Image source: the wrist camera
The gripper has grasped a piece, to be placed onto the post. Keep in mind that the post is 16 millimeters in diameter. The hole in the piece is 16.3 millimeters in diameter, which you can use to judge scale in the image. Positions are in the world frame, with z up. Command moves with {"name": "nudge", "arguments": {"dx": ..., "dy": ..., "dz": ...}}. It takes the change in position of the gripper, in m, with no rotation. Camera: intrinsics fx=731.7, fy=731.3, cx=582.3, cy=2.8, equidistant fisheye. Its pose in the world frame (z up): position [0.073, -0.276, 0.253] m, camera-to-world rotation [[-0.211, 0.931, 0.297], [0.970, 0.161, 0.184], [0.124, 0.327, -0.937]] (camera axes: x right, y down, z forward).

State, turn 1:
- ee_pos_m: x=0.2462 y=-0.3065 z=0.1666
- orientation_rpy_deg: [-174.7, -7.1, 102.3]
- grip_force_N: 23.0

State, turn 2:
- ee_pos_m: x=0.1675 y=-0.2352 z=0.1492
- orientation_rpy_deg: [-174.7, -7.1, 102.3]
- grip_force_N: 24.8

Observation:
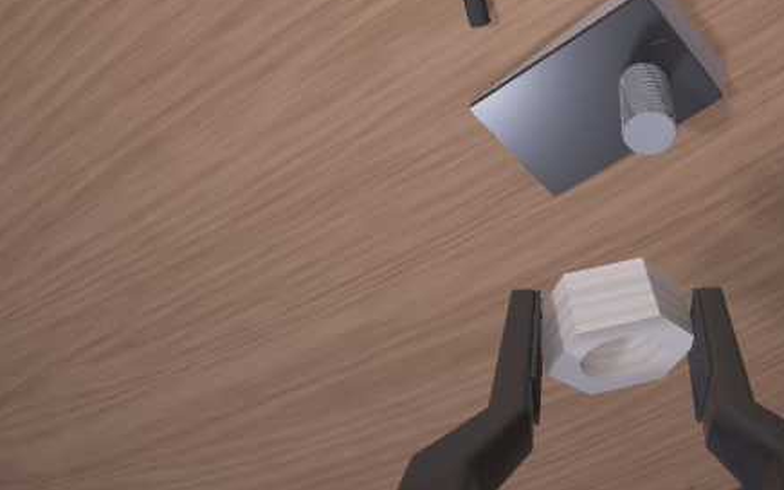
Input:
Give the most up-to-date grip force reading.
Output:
24.8 N
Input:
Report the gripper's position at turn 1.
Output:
x=0.2462 y=-0.3065 z=0.1666
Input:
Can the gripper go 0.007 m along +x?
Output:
{"name": "nudge", "arguments": {"dx": 0.0070, "dy": 0.0000, "dz": 0.0000}}
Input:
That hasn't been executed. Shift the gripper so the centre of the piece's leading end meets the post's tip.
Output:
{"name": "nudge", "arguments": {"dx": -0.0026, "dy": 0.0231, "dz": -0.0700}}
